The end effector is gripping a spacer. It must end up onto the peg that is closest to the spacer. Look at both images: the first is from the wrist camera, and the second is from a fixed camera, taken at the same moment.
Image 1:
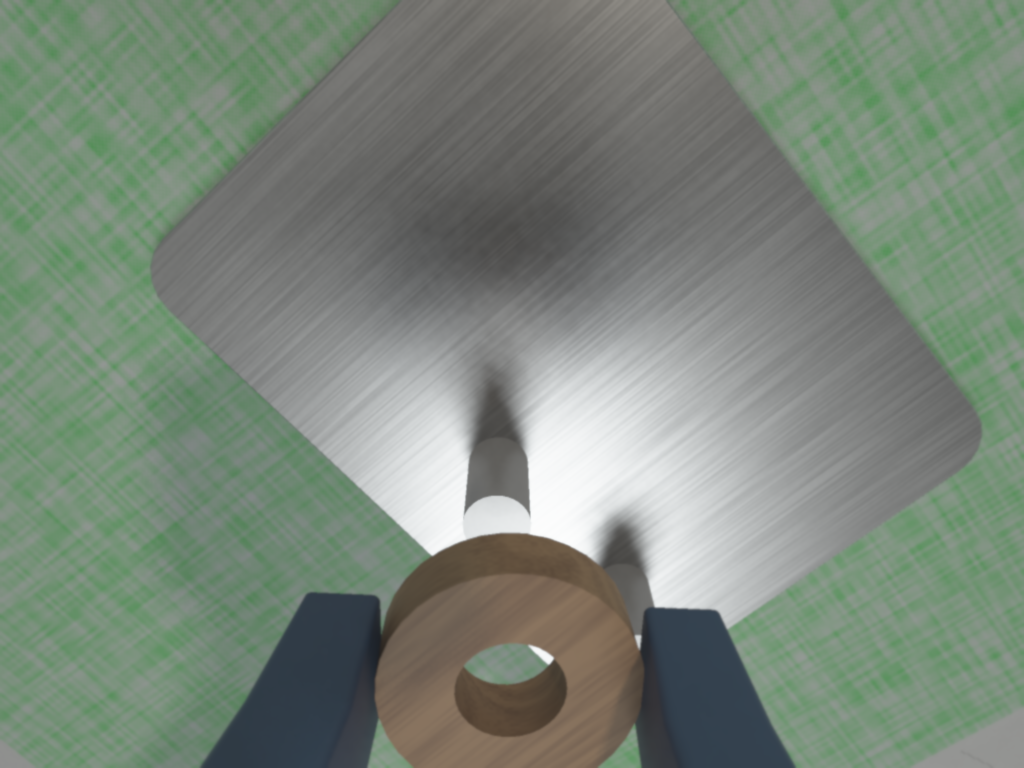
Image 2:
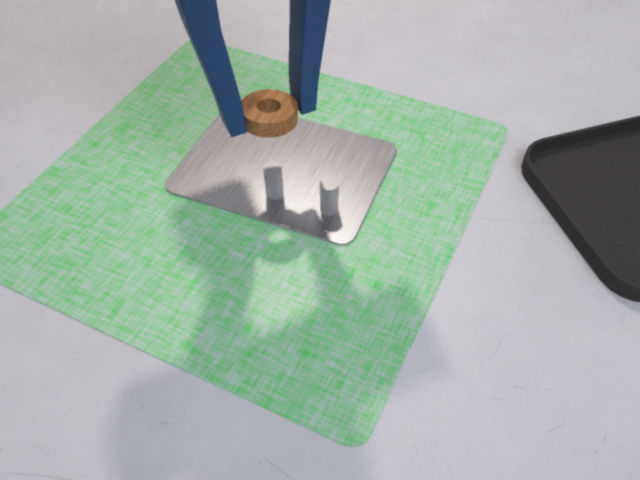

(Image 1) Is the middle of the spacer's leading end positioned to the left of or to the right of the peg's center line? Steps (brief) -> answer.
Leading end at [506, 641], peg at [496, 526]
Gap along the axis ≈ 33.7 mm
Pushed straight on, it lands at [507, 512]
Its miss has a component of 10.1 px to the right
Scale that way ≈ 5.97 px/mm
Offset = 10.1 / 5.97 = 1.7 mm
Answer: right

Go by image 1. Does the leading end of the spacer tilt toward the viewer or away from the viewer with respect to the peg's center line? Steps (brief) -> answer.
If it were straight, the spacer would be seen about 38° from end-on
It's seen about 36° from end-on
Its rear end leans 38 - 36 = 2° toward the viewer, so its leading end points away from the viewer
Answer: away
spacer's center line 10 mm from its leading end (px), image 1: [510, 691]
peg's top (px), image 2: [272, 167]
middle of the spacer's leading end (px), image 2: [269, 120]
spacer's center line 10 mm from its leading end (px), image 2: [268, 105]
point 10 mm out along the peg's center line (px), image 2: [271, 154]
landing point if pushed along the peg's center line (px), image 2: [273, 163]
